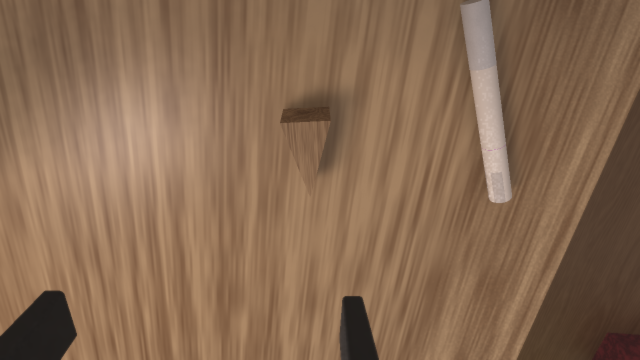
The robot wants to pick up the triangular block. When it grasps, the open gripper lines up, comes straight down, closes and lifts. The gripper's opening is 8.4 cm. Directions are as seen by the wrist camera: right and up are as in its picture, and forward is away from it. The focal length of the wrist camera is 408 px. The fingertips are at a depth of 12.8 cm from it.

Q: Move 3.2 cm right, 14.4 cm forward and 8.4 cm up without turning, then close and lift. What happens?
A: It's held firmly, and lifts cleanly.

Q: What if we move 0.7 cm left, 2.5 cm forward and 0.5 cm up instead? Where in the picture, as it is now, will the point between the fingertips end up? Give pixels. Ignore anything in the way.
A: (206, 281)

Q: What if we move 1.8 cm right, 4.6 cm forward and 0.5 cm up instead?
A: (279, 269)

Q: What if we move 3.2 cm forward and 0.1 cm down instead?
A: (229, 291)

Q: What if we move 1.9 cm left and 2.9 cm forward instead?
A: (178, 291)

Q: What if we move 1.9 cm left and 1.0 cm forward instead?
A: (159, 307)

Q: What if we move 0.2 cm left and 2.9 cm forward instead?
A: (222, 291)

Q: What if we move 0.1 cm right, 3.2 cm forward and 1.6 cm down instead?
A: (232, 331)

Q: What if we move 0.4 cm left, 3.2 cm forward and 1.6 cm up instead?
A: (218, 249)
